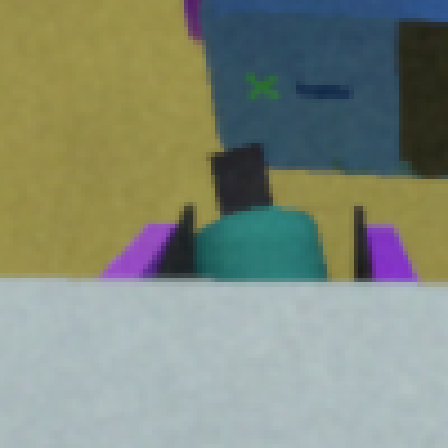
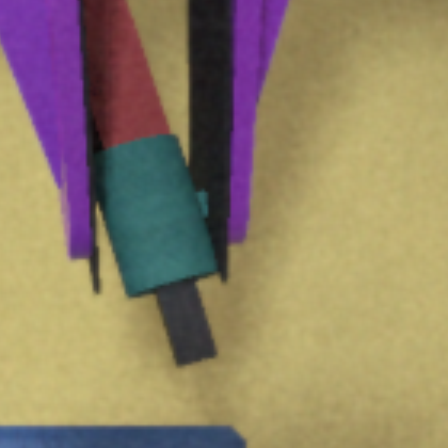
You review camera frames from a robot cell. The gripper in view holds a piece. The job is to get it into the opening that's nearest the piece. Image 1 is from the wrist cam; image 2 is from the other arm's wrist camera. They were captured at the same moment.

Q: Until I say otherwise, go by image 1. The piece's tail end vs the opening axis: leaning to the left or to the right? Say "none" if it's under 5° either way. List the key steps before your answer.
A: Tip at (236, 153)
10 mm back along its center line: (254, 250)
If it were straight, that would be at (219, 251)
The difference has a component of 34.1 px to the right
At about 12.17 px/mm, that's 34.1 / 12.17 = 2.8 mm
Its tail end leans asin(2.8 / 10) = 16° that way, so its tip points to the left
=> right
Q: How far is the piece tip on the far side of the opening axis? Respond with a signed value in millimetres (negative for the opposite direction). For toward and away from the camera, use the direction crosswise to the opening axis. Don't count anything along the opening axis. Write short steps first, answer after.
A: Image 1: tip at (236, 153), opening at (324, 91)
Image 2: tip at (197, 362), opening at (136, 428)
Let g be the gap along the axis, d the offset away from image 1's camera, and s the offset to the right in image 1
s ≈ -6.7 mm
In image 1 it looks 6.2 mm out along the axis: 0.79 g + 0.61 d + 0.02 s = 6.2
In image 2 it looks 7.2 mm out along the axis: 1.0 g - 0.02 d = 7.2
Solving: g = 7.2 mm, d = 1.0 mm
=> 1.0
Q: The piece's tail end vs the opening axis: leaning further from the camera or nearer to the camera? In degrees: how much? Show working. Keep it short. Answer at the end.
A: If it were straight, the piece would be seen about 55° from end-on
It's seen about 54° from end-on
Its tail end leans 55 - 54 = 1° nearer to the camera, so its tip points further from the camera
=> nearer, 1°
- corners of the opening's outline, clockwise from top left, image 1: (296, 83), (352, 86), (352, 99), (297, 96)
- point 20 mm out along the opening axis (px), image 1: (297, 285)
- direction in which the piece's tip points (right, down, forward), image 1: [-0.16, -0.79, 0.59]
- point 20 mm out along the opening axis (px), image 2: (134, 245)
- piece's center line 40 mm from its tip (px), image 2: (90, 23)
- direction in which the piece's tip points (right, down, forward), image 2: [0.28, 0.96, -0.02]
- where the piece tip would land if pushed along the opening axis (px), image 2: (198, 428)
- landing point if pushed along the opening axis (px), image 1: (247, 86)
